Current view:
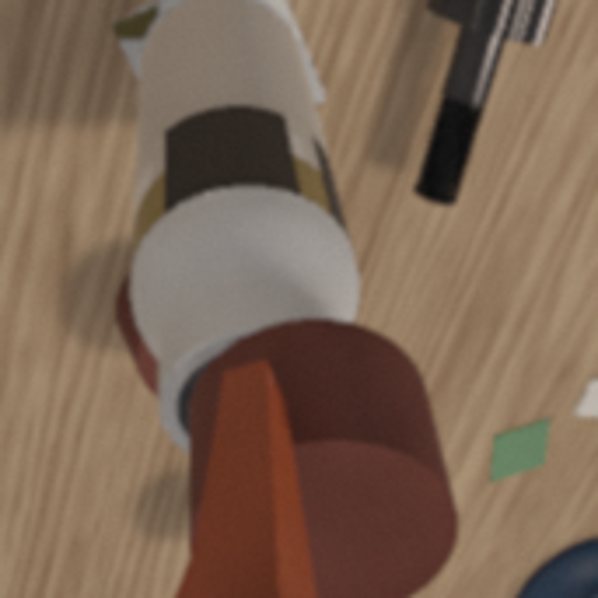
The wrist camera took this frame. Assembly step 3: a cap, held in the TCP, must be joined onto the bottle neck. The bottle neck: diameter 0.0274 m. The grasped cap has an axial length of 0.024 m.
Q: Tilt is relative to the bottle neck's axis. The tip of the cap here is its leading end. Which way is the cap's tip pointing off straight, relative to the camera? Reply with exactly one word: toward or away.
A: away
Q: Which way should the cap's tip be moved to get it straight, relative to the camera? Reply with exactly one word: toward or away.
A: toward
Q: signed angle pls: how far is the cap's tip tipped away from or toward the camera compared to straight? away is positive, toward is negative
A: +4°
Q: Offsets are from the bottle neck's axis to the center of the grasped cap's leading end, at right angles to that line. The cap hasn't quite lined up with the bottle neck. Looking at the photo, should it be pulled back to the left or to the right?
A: It should be pulled back to the left.
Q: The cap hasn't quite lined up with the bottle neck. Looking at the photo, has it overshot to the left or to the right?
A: It has overshot to the right.
